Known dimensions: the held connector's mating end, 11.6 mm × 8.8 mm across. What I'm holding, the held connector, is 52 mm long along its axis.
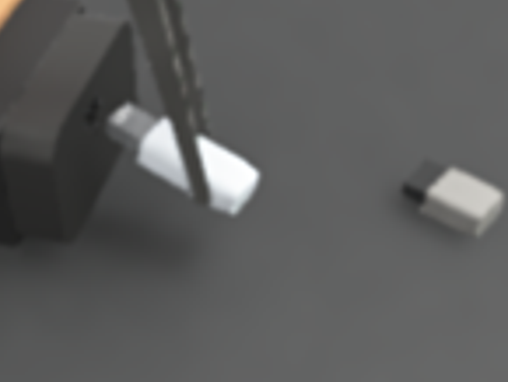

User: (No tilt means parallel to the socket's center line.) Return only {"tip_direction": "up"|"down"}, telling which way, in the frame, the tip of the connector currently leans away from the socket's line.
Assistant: {"tip_direction": "up"}
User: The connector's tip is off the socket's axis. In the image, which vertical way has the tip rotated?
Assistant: Up
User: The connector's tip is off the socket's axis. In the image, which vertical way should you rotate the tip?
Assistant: Down
